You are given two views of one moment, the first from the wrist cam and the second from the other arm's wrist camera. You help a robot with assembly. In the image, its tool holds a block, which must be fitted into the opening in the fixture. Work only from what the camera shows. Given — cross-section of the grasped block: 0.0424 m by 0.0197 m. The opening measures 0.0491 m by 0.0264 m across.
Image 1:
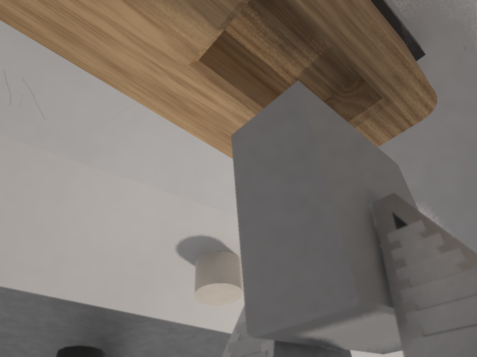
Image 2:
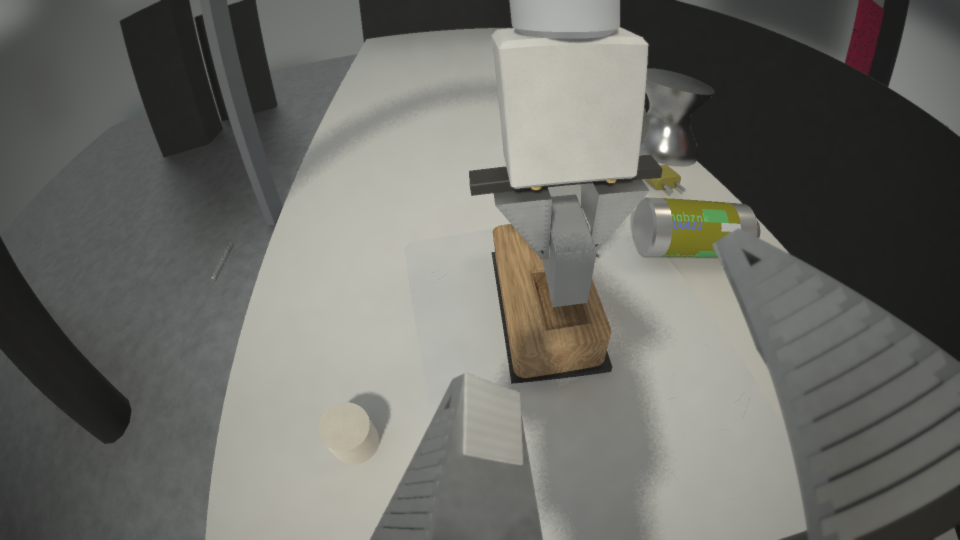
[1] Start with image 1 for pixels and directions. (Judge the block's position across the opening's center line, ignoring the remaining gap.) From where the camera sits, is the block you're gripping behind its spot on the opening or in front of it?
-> Behind

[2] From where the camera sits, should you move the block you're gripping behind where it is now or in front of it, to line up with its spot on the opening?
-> In front

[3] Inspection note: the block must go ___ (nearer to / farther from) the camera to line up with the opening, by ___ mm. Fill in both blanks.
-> Nearer to, 5 mm

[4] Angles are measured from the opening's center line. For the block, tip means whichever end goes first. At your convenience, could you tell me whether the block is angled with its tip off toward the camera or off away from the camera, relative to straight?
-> Toward

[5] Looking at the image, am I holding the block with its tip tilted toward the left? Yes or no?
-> Yes

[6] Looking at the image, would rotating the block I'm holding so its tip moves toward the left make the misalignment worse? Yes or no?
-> Yes

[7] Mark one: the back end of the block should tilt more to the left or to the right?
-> left

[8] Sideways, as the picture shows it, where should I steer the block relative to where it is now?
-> Further left

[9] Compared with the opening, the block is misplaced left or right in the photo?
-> Right

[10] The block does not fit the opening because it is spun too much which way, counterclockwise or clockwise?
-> clockwise
